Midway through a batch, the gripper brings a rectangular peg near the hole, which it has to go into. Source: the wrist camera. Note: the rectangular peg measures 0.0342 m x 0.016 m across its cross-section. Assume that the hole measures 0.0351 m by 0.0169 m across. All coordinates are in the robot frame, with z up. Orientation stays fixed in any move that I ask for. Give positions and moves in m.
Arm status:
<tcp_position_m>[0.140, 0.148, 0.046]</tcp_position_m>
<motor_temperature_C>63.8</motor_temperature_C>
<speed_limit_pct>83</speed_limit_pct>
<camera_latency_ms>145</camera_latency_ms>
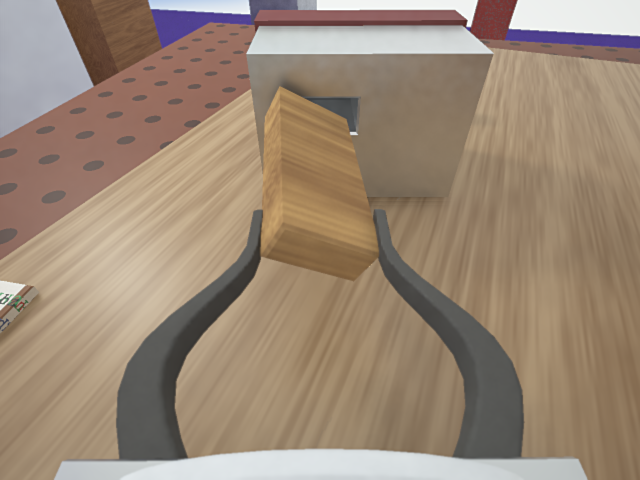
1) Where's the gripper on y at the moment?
0.148 m
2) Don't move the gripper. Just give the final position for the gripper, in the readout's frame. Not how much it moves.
[0.140, 0.148, 0.046]
